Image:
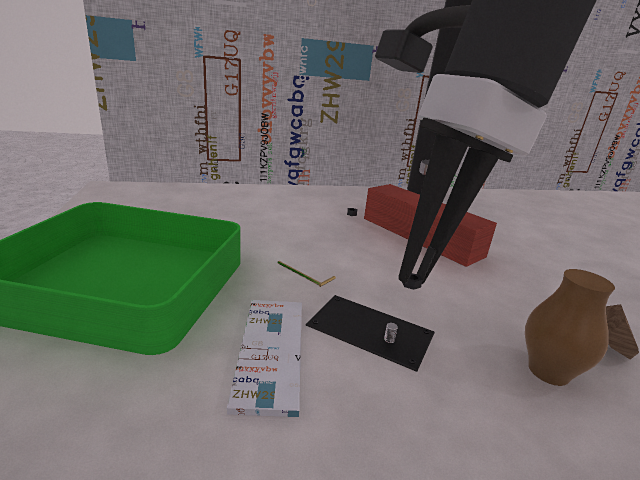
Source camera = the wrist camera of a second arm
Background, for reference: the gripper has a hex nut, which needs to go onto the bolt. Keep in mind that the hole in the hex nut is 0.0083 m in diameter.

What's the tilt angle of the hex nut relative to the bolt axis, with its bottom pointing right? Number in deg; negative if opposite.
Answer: +3
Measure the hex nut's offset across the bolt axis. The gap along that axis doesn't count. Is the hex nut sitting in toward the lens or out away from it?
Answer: out
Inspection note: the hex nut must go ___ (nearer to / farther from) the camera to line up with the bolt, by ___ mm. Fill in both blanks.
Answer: Nearer to, 28.4 mm
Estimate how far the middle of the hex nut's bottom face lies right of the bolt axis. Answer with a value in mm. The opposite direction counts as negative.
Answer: +7.4
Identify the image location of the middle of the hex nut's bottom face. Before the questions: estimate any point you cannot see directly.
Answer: [411, 285]
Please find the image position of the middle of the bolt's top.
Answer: [392, 325]
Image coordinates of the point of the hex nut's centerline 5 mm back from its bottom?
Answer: [412, 279]
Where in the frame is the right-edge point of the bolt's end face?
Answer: [397, 327]
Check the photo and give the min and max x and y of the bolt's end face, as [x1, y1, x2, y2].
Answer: [386, 322, 397, 329]
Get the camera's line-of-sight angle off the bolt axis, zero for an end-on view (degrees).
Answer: 54°
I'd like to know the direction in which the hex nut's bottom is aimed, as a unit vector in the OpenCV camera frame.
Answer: [-0.05, 0.92, 0.38]
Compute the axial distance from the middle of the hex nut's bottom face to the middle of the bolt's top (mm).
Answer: 20.1 mm
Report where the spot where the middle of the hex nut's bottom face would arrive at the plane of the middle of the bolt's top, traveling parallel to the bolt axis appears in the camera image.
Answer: [406, 307]
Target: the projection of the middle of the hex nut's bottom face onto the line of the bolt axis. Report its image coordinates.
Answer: [397, 302]
